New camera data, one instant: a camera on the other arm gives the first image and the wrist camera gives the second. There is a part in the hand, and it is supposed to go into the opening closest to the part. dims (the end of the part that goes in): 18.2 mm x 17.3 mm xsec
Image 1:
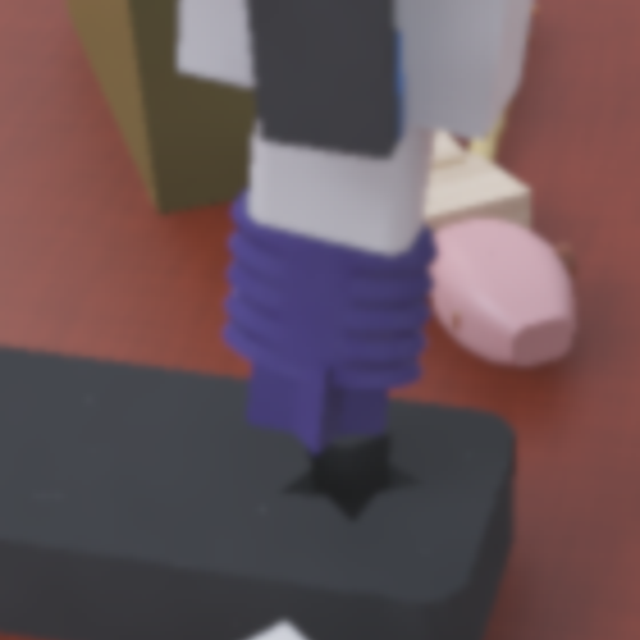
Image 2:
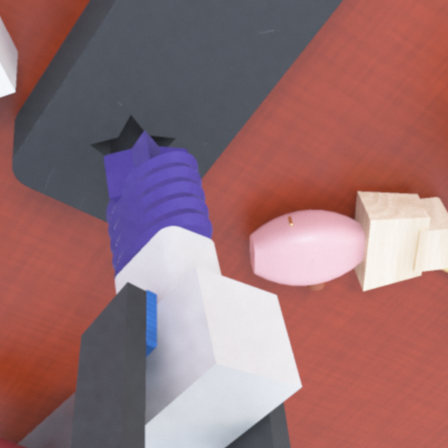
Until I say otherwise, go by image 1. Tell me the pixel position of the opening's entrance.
(350, 473)

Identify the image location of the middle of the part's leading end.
(315, 417)

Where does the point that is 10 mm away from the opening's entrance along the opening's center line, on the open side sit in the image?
(346, 415)

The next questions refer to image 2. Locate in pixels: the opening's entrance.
(134, 153)

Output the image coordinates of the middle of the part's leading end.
(145, 161)

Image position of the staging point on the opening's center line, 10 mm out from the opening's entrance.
(137, 177)

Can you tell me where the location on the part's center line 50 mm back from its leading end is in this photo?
(179, 345)

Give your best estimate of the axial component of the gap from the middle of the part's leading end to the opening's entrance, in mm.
9.4 mm

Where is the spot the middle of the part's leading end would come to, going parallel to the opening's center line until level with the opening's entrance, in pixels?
(142, 138)

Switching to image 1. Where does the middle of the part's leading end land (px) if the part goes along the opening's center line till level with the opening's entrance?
(319, 470)

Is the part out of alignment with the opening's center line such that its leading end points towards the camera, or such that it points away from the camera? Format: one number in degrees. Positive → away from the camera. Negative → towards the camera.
-5

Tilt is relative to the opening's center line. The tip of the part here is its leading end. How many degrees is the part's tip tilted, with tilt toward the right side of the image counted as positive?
-9°

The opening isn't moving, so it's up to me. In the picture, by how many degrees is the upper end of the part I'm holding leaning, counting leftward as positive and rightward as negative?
-9°

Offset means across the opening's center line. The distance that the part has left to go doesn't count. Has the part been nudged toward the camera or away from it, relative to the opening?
Away from it

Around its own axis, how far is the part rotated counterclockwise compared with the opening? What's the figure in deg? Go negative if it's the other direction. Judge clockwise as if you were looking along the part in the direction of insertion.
-1

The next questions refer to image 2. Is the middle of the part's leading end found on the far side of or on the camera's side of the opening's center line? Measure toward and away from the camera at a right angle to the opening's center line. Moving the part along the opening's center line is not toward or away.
Camera's side

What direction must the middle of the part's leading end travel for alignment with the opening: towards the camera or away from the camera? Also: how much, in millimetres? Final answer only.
Away, 3.6 mm
